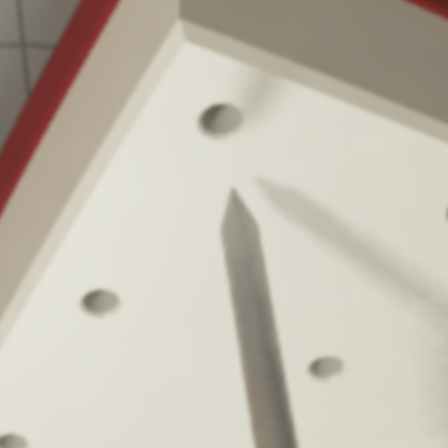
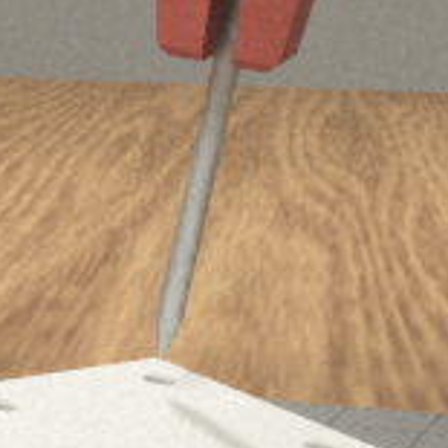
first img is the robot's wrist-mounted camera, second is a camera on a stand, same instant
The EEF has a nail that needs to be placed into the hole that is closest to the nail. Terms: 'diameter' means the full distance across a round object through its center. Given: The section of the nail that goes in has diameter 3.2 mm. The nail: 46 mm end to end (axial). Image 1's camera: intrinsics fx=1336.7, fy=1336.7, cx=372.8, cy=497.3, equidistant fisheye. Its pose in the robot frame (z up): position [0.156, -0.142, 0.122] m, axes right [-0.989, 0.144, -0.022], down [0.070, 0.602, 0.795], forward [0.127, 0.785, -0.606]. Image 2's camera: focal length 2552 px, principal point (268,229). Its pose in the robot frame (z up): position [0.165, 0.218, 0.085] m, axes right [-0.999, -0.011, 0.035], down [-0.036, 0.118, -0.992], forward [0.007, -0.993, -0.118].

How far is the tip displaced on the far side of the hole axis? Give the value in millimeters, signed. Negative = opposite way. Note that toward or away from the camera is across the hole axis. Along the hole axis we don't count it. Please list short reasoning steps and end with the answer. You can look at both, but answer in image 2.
Image 2: tip at (160,359), hole at (159,379)
Image 1: tip at (232,188), hole at (222,121)
Let g be the gap along the axis, d the offset away from image 2's camera, and s the offset to the right in image 2
s ≈ -0.3 mm
In image 2 it looks 2.2 mm out along the axis: 0.96 g + 0.28 d = 2.2
In image 1 it looks 5.7 mm out along the axis: 0.66 g - 0.74 d - 0.15 s = 5.7
Solving: g = 3.6 mm, d = -4.4 mm
Final answer: -4.4
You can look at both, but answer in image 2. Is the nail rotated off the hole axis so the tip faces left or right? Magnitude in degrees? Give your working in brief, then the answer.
Tip at (160,359)
30 mm back along its center line: (215,111)
If it were straight, that would be at (198,107)
The difference has a component of 17.8 px right
At about 8.84 px/mm, that's 17.8 / 8.84 = 2.0 mm
Its rear end leans asin(2.0 / 30) = 4° that way, so its tip points left
Final answer: Left, 4°
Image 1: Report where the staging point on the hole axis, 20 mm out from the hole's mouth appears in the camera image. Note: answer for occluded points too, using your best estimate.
(232,300)
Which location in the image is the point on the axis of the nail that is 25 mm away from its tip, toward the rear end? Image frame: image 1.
(272,426)
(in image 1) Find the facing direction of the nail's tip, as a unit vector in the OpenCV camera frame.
[-0.18, -0.83, 0.53]
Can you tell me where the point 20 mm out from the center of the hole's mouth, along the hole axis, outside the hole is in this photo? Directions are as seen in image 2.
(184,215)
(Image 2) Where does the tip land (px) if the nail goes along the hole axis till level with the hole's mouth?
(155,389)
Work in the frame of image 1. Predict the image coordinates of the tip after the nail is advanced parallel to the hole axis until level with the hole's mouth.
(230,159)
